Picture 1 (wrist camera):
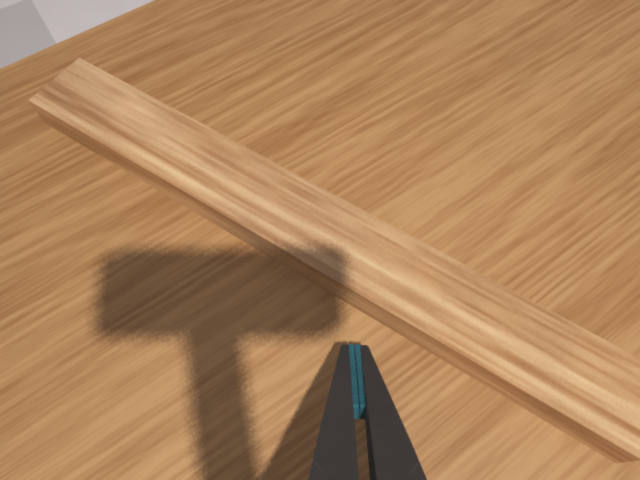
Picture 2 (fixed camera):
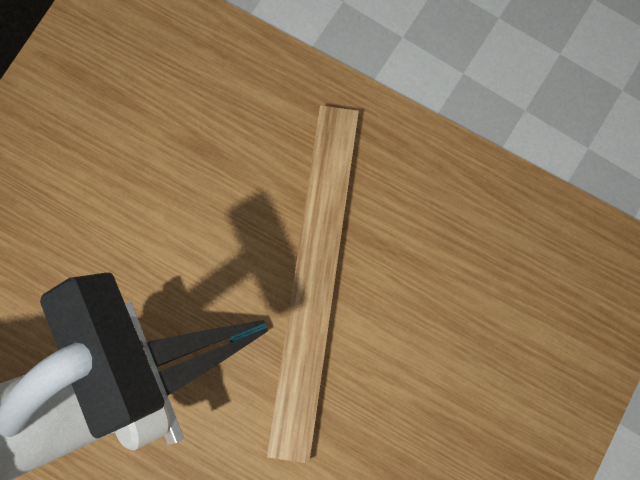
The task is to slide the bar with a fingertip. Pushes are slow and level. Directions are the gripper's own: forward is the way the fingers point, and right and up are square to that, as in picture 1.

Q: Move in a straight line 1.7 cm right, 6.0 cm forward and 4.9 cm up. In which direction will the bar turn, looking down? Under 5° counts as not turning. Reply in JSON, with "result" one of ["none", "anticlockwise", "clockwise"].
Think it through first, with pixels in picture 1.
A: The push goes from (354, 349) to (394, 159).
In picture 1, it goes mostly up.
The center of mass is at (303, 227).
The push's line passes right of the center of mass.
Pushing up, right of the center of mass, turns it counterclockwise.
Answer: {"result": "anticlockwise"}
